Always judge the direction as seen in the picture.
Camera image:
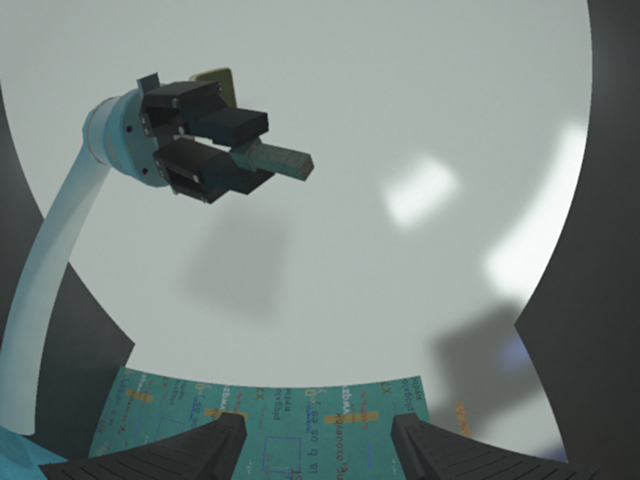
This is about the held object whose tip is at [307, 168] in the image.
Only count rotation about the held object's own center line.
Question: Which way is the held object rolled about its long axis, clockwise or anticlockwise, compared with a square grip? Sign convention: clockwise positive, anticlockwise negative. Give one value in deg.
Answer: -22
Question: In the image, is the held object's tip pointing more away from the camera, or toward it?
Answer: Toward
